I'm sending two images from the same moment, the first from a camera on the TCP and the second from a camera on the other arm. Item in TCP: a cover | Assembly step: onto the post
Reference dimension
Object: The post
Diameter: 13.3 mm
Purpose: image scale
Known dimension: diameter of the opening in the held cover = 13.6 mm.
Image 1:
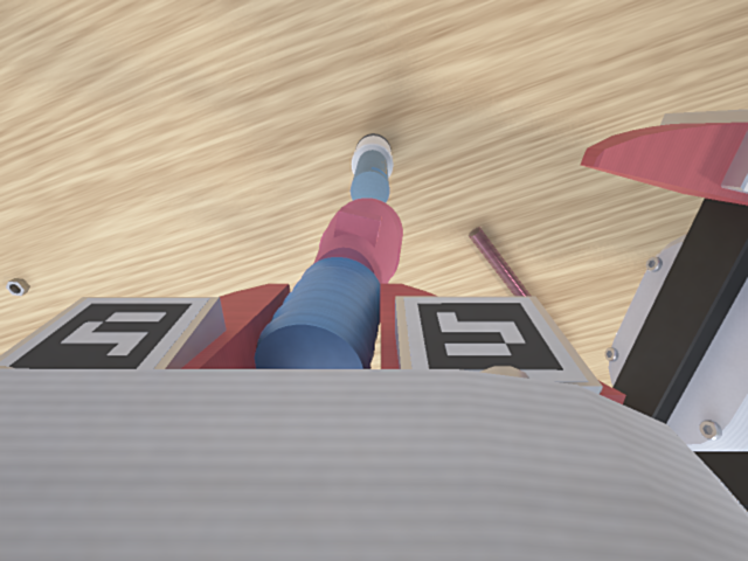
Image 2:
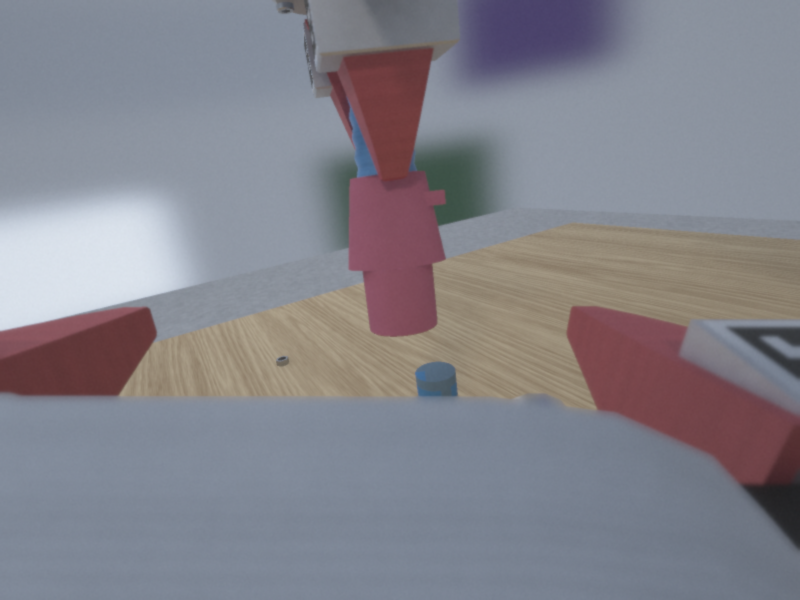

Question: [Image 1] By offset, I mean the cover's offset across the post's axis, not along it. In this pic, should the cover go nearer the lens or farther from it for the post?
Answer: Nearer
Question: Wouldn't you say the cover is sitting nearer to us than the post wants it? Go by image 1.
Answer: No
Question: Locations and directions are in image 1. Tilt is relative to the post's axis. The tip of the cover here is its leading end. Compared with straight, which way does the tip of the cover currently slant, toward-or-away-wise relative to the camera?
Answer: Away from the camera
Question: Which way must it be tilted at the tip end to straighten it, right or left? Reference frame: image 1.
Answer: left
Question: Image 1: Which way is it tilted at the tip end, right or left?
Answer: right
